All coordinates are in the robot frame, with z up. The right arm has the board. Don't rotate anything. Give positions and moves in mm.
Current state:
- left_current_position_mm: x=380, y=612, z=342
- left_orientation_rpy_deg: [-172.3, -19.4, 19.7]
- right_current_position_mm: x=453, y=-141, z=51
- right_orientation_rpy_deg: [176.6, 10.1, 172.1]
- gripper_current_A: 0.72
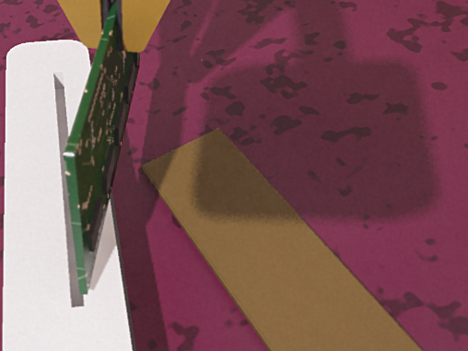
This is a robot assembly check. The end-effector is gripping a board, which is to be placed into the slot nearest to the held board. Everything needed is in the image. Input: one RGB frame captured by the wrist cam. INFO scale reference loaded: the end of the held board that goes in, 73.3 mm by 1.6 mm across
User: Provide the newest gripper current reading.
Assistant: 0.72 A

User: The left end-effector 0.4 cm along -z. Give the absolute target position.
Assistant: x=380, y=612, z=338
